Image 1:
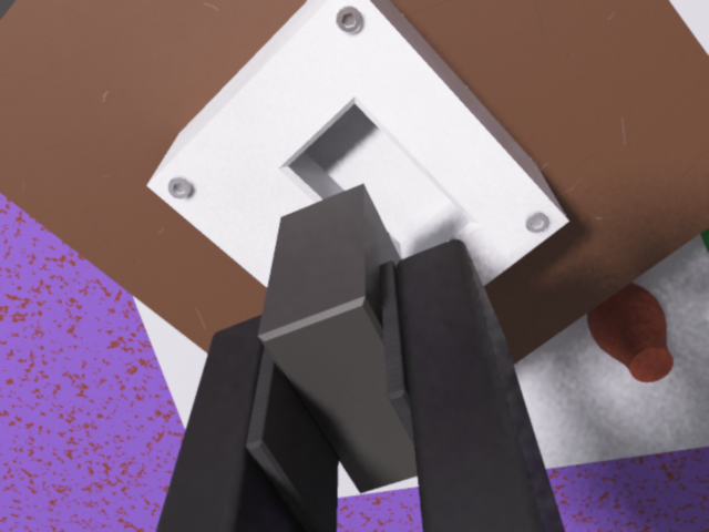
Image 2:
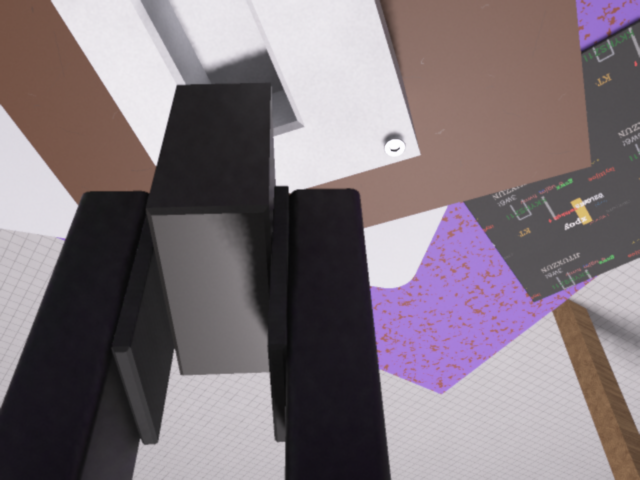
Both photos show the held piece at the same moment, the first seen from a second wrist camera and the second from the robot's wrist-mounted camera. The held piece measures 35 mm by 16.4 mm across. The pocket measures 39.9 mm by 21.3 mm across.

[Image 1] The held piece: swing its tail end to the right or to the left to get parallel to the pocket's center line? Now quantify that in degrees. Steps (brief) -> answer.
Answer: Leading end at [361, 273]
30 mm back along its center line: [362, 376]
If it were straight, that would be at [363, 369]
The difference has a component of 1.6 px to the left
At about 6.43 px/mm, that's 1.6 / 6.43 = 0.2 mm
Its tail end leans asin(0.2 / 30) = 0° that way
Answer: 0°

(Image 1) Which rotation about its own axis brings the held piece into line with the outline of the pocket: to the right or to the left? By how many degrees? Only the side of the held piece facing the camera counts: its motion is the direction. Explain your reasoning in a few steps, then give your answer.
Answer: Across its leading end, its midline runs from [326, 287] to [398, 259]
Matched to the pocket, that would run from [333, 296] to [390, 250]
So it's rolled about 19° to the right
Answer: Left, 19°

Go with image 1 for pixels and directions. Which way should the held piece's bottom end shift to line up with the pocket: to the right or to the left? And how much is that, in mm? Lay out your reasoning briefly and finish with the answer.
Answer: Leading end at [361, 273], pocket at [381, 197]
Gap along the axis ≈ 35.6 mm
Pushed straight in, it lands at [360, 197]
Its miss has a component of 20.7 px to the left
Scale that way ≈ 4.31 px/mm
Offset = 20.7 / 4.31 = 4.8 mm
Answer: Right, 4.8 mm

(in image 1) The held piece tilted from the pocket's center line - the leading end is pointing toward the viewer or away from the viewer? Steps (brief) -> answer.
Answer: Leading end at [361, 273]
30 mm back along its center line: [362, 376]
If it were straight, that would be at [363, 369]
The difference has a component of 7.0 px away from the viewer
At about 5.18 px/mm, that's 7.0 / 5.18 = 1.4 mm
Its tail end leans asin(1.4 / 30) = 3° that way, so its leading end points toward the viewer
Answer: Toward

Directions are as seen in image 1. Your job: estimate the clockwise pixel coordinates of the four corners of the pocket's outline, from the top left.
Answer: [287, 168], [354, 105], [471, 224], [404, 278]

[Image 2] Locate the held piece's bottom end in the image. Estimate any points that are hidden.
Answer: [232, 165]

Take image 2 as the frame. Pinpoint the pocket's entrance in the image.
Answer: [223, 67]

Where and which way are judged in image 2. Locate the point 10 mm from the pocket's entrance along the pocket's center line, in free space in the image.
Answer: [219, 89]

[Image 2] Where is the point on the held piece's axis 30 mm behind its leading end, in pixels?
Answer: [222, 270]

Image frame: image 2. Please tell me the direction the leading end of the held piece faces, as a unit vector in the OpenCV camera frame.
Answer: [-0.05, -0.64, 0.77]

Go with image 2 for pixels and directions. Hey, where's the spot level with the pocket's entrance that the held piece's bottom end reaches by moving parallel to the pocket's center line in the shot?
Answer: [243, 74]
